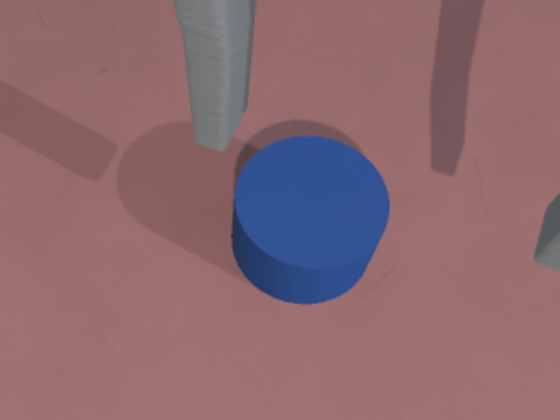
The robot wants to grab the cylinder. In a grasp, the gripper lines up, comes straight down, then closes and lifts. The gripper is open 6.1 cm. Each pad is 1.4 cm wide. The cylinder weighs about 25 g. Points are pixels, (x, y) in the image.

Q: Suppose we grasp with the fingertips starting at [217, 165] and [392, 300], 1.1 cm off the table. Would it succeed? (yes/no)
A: yes
